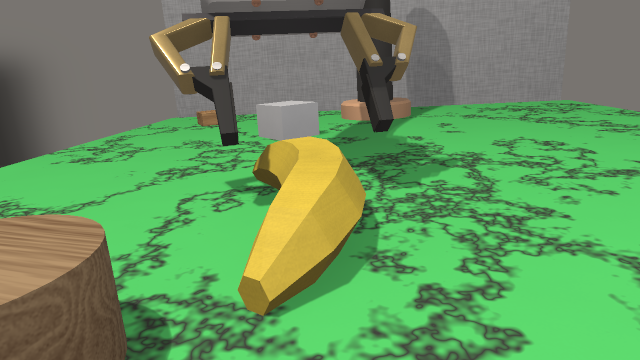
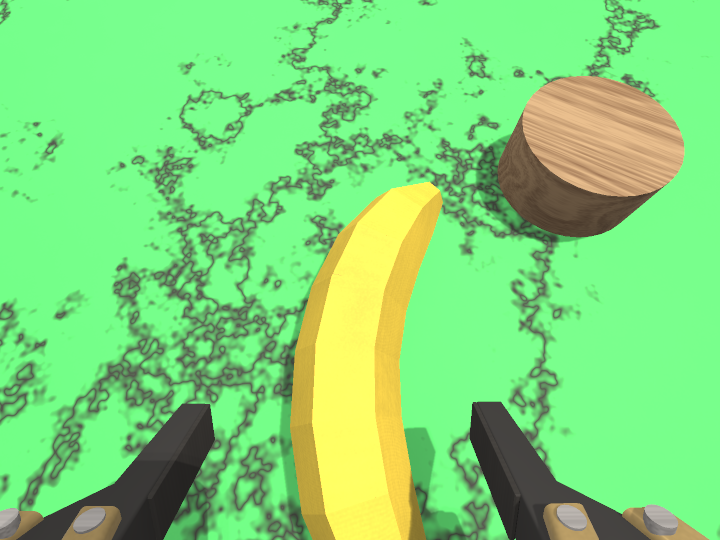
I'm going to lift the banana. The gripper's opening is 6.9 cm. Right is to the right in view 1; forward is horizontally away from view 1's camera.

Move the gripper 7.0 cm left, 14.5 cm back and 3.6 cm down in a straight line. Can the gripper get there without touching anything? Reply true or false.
false
